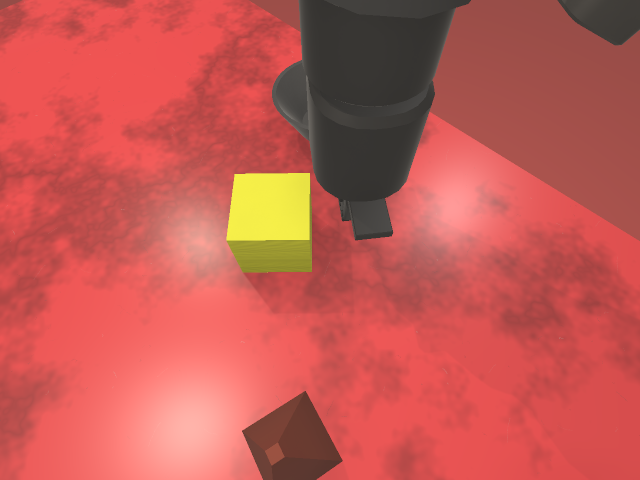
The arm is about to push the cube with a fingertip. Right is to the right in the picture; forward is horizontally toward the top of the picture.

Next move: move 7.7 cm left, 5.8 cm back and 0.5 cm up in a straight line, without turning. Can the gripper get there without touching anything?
No
